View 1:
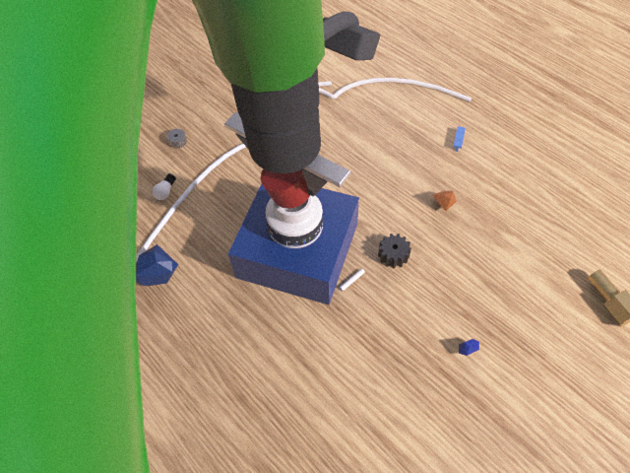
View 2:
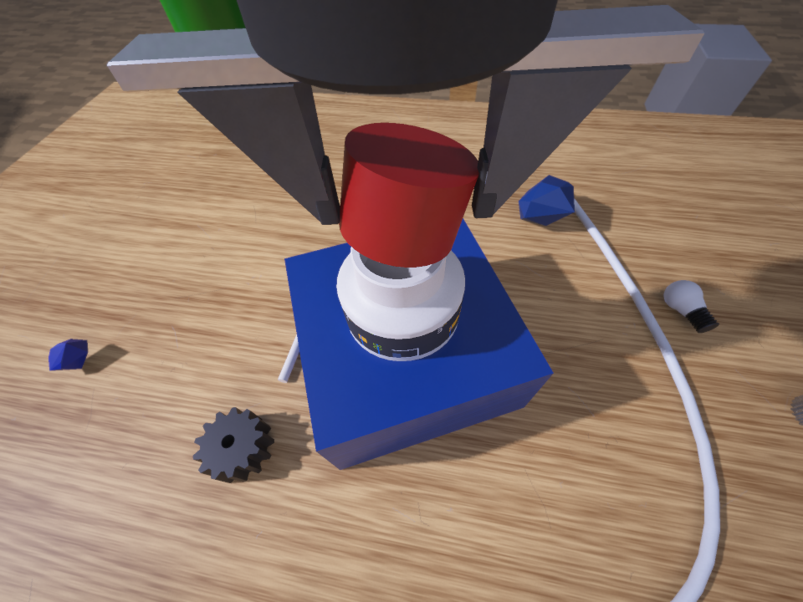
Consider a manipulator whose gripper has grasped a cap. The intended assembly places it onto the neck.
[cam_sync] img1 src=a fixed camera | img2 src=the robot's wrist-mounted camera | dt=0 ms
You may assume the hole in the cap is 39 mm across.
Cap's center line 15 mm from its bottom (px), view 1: (287, 181)

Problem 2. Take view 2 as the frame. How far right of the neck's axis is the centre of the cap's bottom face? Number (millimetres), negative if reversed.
0.0
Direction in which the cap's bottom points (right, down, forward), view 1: [0.31, 0.49, 0.82]
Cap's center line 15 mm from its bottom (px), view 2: (405, 192)
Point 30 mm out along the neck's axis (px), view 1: (290, 179)
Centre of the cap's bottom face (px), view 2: (397, 229)

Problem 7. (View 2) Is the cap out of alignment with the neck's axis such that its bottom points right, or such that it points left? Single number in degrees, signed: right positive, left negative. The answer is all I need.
-13

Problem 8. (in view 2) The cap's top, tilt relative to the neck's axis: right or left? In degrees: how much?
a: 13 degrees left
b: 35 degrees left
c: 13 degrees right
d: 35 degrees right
c

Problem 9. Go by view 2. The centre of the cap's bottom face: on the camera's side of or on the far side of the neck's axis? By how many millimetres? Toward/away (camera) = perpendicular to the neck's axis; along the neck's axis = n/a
Camera's side, 1.9 mm

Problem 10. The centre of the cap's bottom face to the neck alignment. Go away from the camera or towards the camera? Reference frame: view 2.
Away
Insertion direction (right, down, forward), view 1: [0.02, 0.53, 0.85]
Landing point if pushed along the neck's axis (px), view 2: (398, 251)
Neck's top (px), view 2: (398, 247)
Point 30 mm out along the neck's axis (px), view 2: (394, 185)

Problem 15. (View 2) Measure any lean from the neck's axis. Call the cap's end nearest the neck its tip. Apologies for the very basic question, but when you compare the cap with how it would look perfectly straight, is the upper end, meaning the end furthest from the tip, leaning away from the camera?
Yes

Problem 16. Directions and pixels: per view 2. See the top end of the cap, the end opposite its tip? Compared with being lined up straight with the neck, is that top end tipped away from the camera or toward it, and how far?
Away from the camera, 10 degrees.
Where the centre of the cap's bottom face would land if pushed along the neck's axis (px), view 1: (293, 197)
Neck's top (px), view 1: (292, 198)
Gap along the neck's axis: 12.0 mm
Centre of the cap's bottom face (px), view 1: (292, 190)

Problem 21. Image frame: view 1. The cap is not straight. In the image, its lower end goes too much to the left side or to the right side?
right

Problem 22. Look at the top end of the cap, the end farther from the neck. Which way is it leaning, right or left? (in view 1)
Left
